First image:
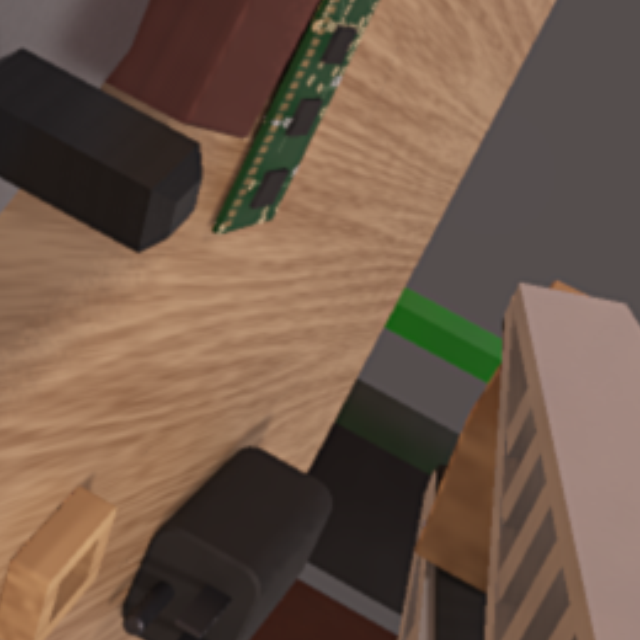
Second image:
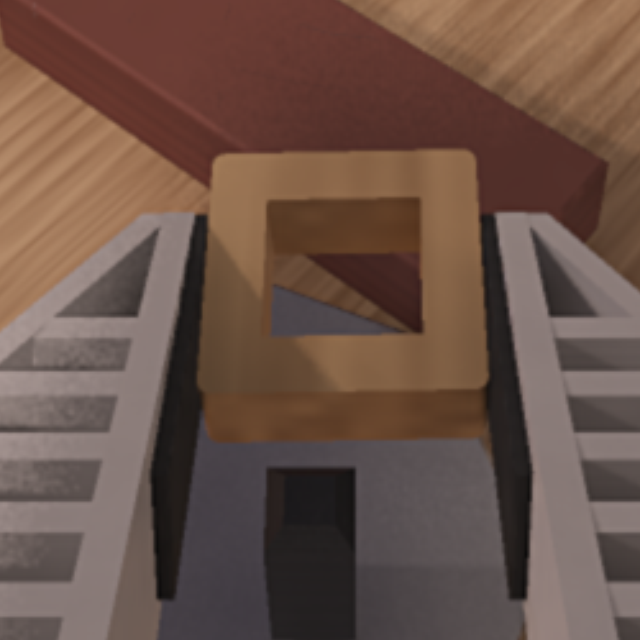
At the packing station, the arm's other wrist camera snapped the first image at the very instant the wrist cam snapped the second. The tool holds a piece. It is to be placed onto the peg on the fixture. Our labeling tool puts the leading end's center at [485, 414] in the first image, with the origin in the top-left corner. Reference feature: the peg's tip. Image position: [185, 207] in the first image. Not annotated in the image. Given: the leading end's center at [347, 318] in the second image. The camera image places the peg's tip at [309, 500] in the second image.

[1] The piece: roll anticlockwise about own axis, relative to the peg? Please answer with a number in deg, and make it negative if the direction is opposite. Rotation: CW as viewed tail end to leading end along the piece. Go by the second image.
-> 0
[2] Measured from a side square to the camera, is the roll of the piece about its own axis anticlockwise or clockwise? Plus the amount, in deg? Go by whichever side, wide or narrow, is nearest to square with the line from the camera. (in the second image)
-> clockwise, 4°
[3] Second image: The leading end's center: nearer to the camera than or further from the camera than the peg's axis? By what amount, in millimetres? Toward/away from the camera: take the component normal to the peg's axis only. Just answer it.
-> nearer, 2 mm
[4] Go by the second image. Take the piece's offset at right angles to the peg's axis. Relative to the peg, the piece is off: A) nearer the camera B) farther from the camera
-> A
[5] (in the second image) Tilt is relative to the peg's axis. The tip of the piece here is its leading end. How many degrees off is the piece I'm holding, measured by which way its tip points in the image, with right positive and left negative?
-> 2°
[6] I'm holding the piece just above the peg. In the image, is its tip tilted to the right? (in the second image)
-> Yes
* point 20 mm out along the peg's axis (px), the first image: [373, 309]
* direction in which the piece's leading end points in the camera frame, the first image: [-0.88, -0.45, 0.15]
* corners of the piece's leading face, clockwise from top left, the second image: [222, 209], [473, 205], [486, 440], [206, 444]
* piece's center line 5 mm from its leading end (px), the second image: [344, 283]
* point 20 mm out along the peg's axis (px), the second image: [304, 389]
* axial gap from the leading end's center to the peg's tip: 33 mm
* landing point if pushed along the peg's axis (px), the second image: [348, 516]
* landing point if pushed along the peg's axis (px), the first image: [170, 242]
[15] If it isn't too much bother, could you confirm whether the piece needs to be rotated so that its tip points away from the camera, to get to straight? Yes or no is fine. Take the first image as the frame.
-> No
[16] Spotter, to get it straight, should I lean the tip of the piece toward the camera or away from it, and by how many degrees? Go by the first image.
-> Toward the camera, 2°
